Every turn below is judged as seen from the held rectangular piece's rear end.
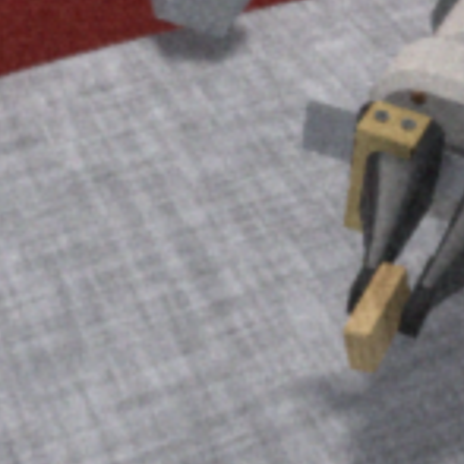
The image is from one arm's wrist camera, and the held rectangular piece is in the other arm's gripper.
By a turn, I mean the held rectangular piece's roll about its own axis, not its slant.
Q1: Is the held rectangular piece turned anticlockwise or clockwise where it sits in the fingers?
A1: clockwise
